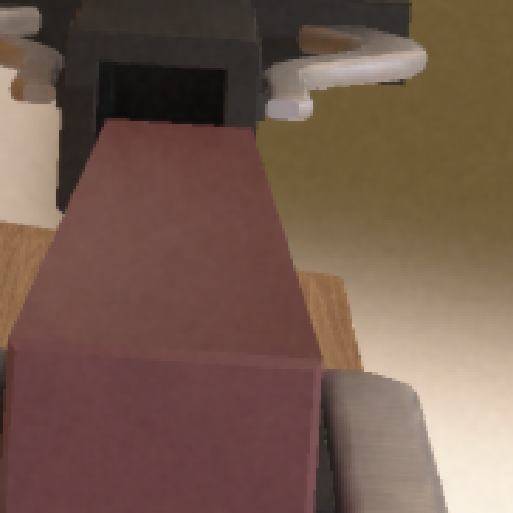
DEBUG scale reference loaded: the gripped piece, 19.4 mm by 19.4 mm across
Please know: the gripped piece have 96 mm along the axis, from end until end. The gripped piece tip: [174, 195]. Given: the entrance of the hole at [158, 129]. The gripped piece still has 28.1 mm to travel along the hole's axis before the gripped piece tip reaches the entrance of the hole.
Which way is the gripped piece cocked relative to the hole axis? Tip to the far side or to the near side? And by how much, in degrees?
far side, 8 degrees

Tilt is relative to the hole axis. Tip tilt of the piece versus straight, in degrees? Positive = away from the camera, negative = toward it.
+8°

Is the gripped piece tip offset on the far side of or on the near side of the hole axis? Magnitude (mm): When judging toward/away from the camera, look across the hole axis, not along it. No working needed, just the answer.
far side, 1 mm
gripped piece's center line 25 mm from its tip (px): [172, 238]
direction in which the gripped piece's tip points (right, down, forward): [0.02, -0.01, 1.00]
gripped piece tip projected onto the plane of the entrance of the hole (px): [178, 134]
